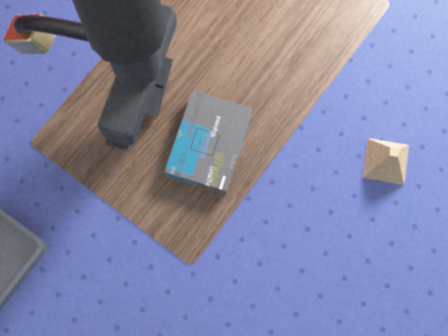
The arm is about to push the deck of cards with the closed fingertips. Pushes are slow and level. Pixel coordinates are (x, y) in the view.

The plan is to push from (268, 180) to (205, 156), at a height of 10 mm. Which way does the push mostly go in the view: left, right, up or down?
left

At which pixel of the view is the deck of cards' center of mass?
(209, 142)

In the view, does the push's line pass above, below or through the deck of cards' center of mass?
Below it

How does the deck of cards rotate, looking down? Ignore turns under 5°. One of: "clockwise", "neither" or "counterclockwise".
clockwise
